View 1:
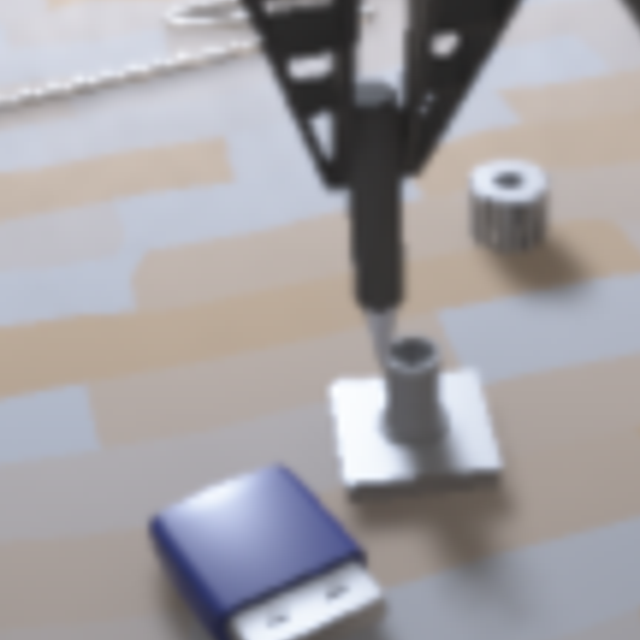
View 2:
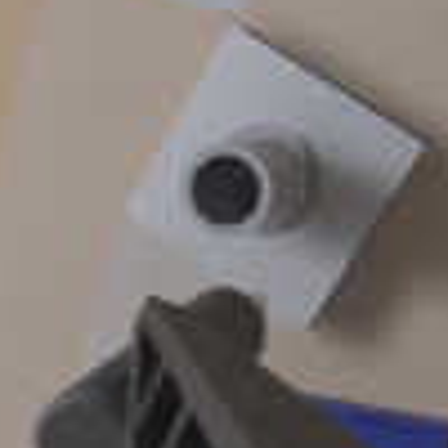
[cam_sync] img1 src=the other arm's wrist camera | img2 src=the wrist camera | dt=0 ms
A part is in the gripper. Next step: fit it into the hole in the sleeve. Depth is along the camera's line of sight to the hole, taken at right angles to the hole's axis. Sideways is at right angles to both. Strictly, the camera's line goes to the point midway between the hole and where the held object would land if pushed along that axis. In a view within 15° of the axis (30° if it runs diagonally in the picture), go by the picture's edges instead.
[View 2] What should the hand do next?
Tilt the part's rear end 4° toward the top of the picture, pivoting on its tip. Move the part 15.5 mm toward the top of the picture and 1.8 mm to the far side. Then guide it straight in.
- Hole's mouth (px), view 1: (412, 351)
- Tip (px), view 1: (383, 366)
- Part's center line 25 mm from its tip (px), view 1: (378, 274)
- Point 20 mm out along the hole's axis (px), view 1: (410, 278)
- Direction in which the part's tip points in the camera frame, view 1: [0.05, 0.81, 0.59]
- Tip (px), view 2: (262, 298)
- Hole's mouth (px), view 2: (225, 190)
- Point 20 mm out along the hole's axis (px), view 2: (178, 202)
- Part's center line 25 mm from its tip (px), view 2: (212, 340)
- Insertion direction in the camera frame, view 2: [0.39, -0.10, 0.92]
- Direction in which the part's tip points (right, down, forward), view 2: [0.34, -0.15, 0.93]
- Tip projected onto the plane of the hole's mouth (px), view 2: (277, 290)
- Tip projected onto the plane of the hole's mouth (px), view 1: (384, 393)
